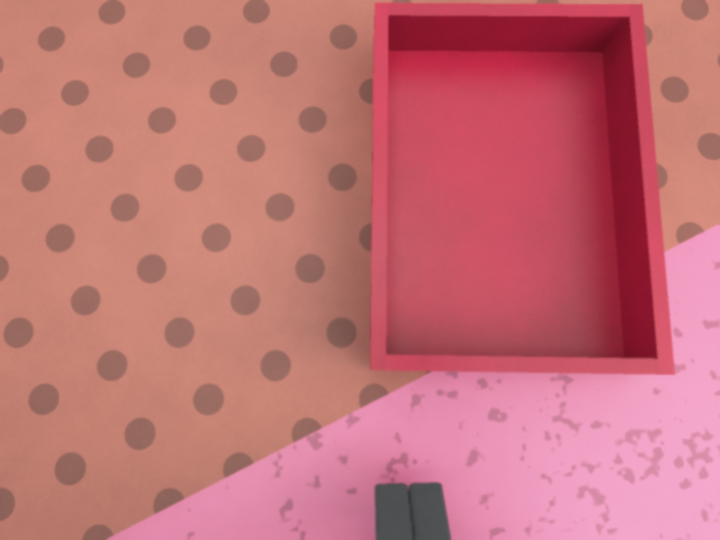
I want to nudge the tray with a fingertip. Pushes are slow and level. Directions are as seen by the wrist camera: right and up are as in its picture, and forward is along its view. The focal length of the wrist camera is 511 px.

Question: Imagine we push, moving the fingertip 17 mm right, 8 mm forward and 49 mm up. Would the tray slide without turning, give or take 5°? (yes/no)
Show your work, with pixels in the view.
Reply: The push goes from [407, 508] to [464, 321].
In the view, it goes mostly up.
The center of mass is at [501, 192]. Projected to the push's height, it's at [504, 188].
The push's line passes through the center of mass.
Pushing up, through the center of mass, slides it with almost no turn.
Answer: yes

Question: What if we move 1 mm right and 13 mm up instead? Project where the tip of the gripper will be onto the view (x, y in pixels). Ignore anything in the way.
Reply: [411, 457]
